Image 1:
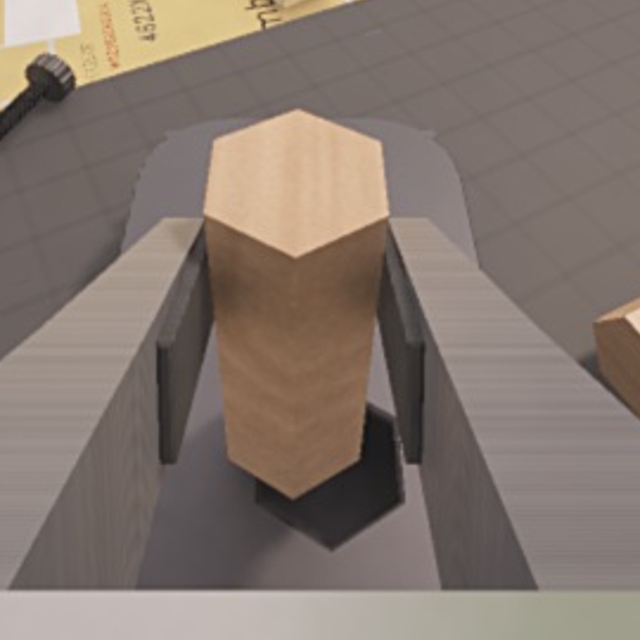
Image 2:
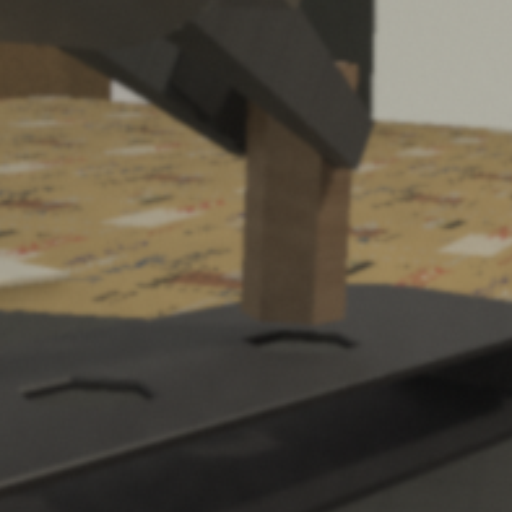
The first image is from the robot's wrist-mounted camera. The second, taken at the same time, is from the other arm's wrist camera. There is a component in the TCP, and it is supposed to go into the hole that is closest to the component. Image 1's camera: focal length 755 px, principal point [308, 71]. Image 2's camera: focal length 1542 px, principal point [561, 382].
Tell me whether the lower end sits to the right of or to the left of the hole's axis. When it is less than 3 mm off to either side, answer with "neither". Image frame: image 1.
Left
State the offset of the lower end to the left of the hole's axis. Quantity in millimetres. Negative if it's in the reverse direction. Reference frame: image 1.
5.6
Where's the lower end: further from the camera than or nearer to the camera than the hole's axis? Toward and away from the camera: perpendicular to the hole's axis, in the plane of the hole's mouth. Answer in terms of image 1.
Further
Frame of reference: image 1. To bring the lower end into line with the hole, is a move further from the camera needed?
No
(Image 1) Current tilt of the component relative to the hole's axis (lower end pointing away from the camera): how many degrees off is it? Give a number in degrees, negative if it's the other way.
-1
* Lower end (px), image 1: [294, 422]
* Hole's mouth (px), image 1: [329, 458]
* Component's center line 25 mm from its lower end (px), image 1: [295, 330]
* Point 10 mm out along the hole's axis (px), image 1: [330, 428]
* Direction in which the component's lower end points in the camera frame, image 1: [-0.02, 0.79, 0.61]
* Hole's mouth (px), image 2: [302, 341]
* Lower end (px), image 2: [292, 315]
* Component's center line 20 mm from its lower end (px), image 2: [296, 225]
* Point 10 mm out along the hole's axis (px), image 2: [303, 296]
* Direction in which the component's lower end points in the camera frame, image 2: [-0.08, 0.97, 0.22]
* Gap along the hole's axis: 4.7 mm
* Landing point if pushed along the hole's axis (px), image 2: [292, 335]
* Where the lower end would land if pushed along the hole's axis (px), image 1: [294, 436]
